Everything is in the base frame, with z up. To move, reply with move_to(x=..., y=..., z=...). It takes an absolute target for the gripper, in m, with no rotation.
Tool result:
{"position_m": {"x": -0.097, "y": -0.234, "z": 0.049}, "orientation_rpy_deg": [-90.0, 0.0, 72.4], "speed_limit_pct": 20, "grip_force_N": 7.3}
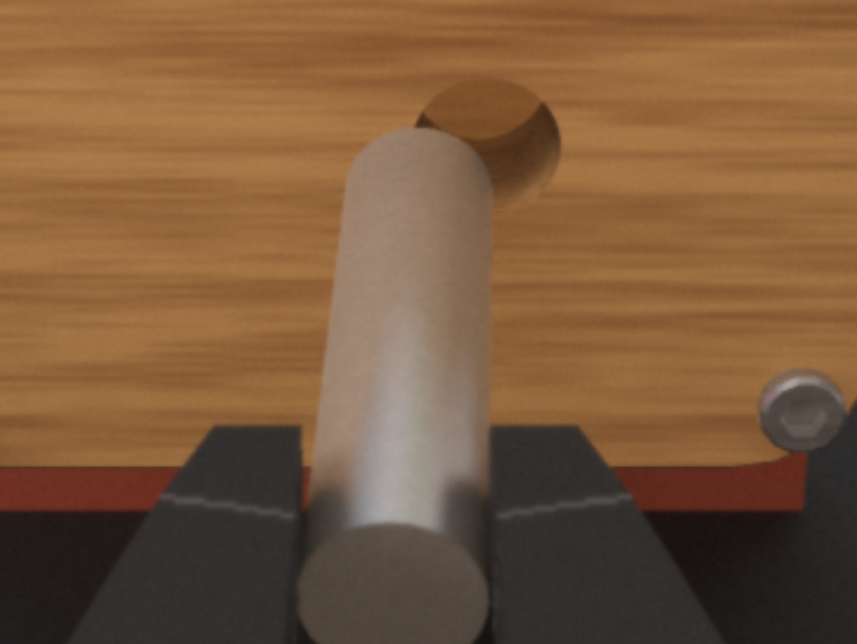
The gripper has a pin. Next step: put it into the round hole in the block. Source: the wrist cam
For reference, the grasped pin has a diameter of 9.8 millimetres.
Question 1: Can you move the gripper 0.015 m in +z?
move_to(x=-0.097, y=-0.234, z=0.064)
